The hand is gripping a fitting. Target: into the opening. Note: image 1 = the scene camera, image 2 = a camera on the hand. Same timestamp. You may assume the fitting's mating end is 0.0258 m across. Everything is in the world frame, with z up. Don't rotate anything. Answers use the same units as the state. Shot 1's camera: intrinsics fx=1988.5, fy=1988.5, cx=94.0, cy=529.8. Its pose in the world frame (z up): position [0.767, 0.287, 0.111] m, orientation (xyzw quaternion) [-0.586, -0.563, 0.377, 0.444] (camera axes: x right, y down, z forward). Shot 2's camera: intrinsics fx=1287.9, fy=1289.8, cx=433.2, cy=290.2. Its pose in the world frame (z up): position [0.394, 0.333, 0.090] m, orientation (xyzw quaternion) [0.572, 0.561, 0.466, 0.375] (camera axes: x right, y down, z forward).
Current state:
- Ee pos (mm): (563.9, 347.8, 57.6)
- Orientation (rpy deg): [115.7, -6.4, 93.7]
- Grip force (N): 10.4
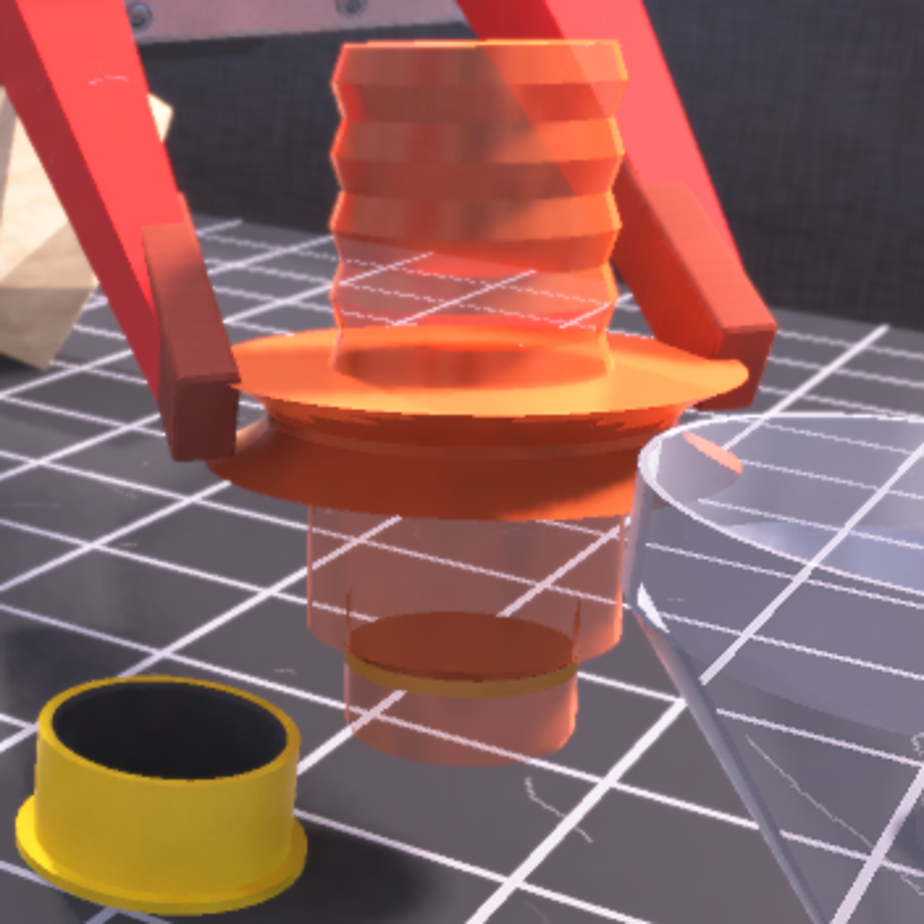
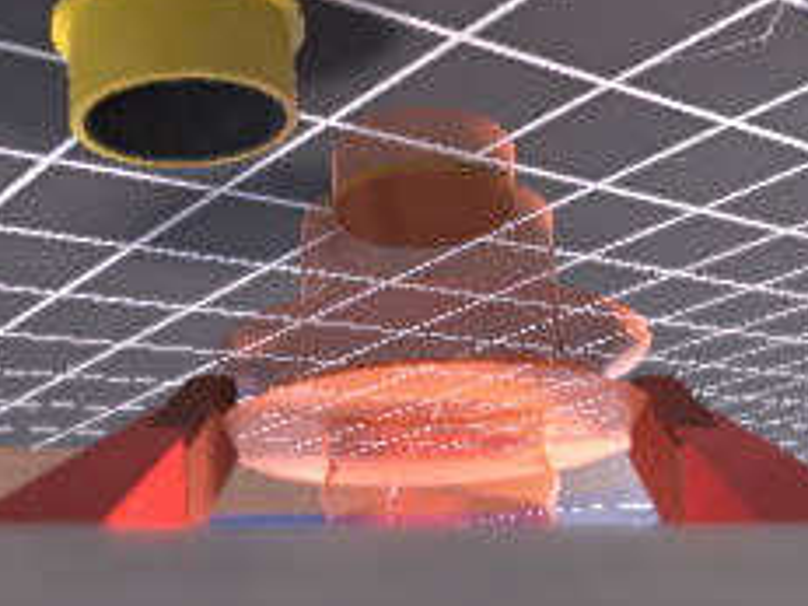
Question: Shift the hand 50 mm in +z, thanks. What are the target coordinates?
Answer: (563.9, 347.8, 107.6)
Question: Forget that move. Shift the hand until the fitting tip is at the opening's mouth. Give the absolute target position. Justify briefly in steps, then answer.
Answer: Now at (563.9, 347.8, 57.6)
Move by (-6.5, -32.3, -3.7)
x: 563.9 - 6.5 = 557.4
y: 347.8 - 32.3 = 315.5
z: 57.6 - 3.7 = 53.9
=> (557.4, 315.5, 53.9)
